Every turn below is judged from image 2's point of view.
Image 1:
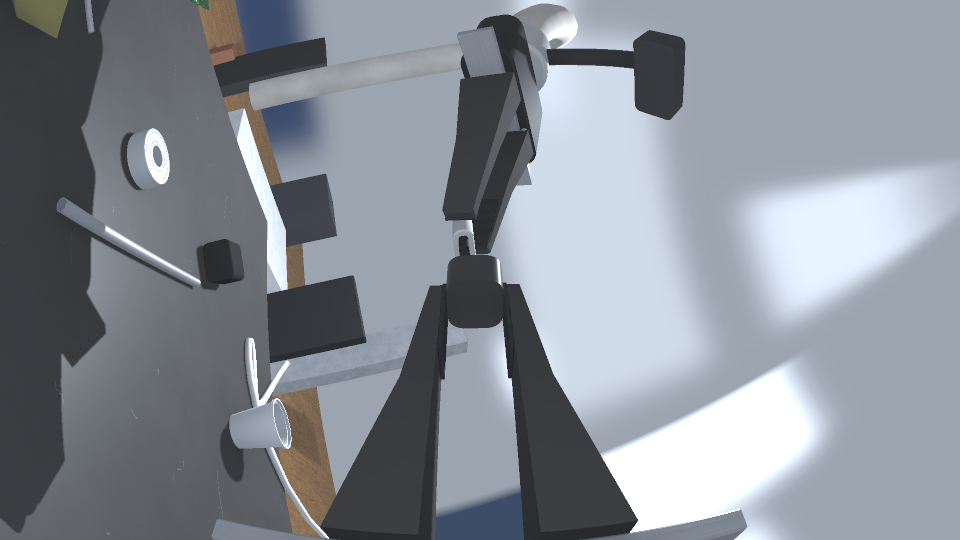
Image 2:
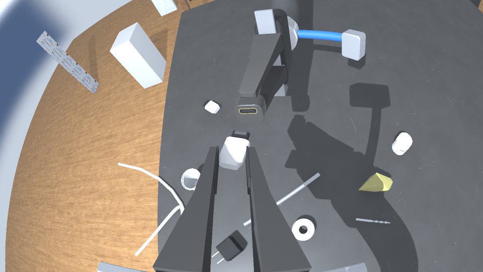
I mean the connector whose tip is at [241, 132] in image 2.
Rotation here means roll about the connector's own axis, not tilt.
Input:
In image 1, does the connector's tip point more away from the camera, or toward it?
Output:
Toward
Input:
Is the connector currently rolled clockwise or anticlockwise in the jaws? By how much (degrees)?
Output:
11° anticlockwise
